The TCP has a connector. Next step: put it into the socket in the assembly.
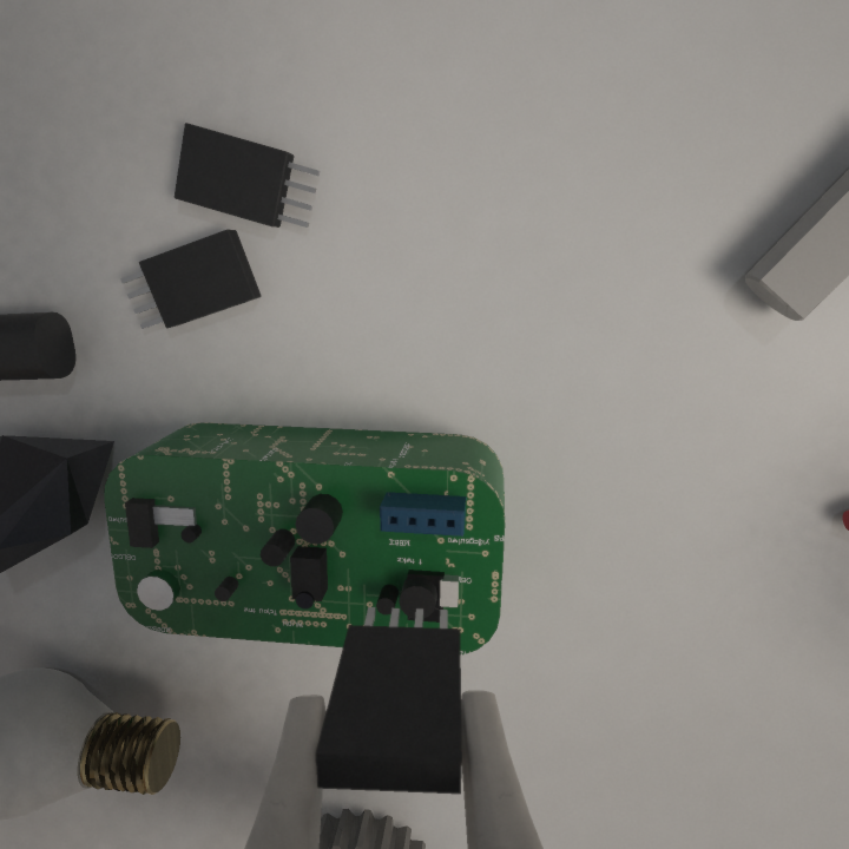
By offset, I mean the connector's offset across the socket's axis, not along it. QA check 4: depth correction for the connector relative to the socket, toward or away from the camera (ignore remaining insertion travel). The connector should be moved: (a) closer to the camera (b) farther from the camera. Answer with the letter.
a
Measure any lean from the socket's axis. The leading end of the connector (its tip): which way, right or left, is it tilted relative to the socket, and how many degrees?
Left, 4.3°
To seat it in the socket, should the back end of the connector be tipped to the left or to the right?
left
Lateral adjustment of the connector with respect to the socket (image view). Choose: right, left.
Left
